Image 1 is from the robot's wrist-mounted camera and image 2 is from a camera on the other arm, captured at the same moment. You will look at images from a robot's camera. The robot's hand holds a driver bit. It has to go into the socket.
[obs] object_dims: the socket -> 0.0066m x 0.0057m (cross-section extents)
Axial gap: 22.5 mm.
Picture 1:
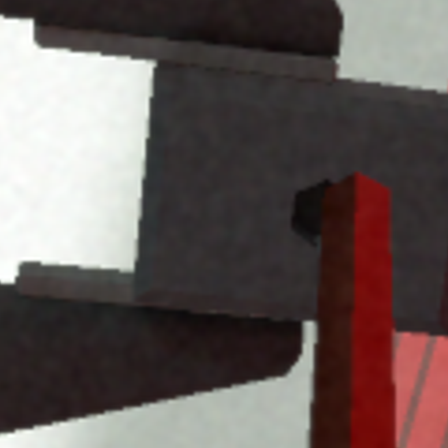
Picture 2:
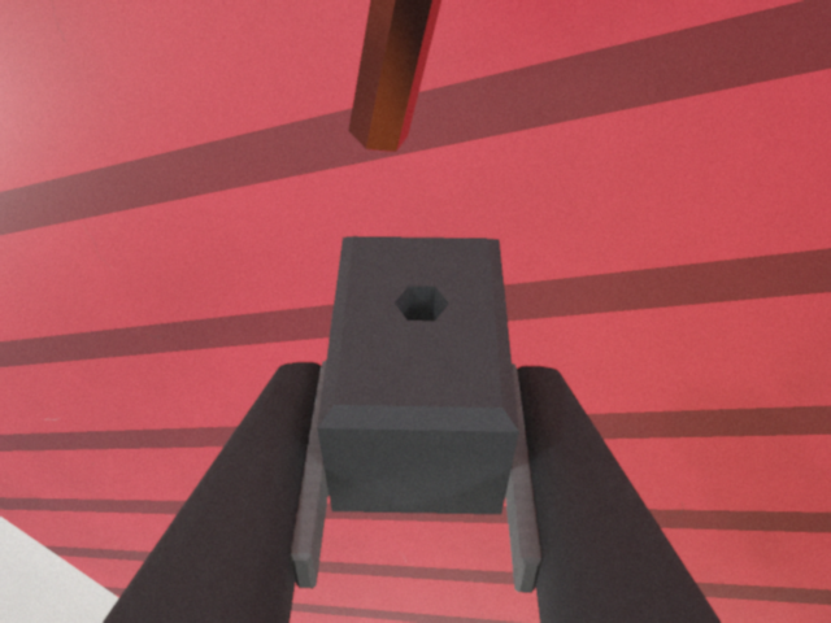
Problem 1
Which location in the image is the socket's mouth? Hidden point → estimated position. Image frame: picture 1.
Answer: (323, 214)
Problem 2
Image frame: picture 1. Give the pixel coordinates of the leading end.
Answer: (357, 205)
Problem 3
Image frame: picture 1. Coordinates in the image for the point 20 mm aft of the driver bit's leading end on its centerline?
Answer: (355, 307)
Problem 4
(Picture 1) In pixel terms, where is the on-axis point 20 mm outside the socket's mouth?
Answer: (337, 255)
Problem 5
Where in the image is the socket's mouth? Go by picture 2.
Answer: (421, 303)
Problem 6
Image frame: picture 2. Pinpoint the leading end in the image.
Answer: (377, 136)
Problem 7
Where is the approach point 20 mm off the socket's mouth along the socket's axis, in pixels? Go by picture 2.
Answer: (424, 163)
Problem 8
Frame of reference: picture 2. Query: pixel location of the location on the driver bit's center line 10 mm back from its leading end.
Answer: (397, 41)
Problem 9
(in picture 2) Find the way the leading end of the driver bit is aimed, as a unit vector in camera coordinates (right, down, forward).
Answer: [-0.21, 0.62, 0.76]
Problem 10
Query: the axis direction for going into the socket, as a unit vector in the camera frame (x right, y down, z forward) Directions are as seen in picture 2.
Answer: [-0.01, 0.68, 0.73]
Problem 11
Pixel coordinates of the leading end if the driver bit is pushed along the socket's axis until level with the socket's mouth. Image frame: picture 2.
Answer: (384, 297)
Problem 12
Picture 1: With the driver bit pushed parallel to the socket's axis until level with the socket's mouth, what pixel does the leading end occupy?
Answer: (338, 166)
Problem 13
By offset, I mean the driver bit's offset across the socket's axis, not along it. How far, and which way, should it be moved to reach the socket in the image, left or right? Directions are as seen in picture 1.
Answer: 1.4 mm left
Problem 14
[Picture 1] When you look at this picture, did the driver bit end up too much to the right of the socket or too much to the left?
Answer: right
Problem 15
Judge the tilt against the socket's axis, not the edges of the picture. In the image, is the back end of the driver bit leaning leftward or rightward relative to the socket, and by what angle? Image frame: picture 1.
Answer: Leftward, 5°
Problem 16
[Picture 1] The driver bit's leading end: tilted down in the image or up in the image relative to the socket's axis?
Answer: Up
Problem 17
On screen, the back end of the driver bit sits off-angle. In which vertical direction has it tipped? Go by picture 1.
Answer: Down
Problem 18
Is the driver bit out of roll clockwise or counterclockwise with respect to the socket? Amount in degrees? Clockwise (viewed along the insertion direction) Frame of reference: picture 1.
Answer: 9 deg counterclockwise
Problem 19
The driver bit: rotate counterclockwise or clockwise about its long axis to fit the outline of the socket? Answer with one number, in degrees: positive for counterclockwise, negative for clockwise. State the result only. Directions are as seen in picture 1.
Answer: -9
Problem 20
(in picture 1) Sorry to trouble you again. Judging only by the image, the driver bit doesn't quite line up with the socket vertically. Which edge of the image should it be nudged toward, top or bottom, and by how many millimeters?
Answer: Bottom, 4.4 mm
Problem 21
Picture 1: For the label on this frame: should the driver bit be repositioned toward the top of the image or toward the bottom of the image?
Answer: Bottom
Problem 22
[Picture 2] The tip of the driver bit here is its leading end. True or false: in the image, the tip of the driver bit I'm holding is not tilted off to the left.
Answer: False
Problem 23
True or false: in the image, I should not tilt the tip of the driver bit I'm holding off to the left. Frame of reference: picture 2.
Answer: True
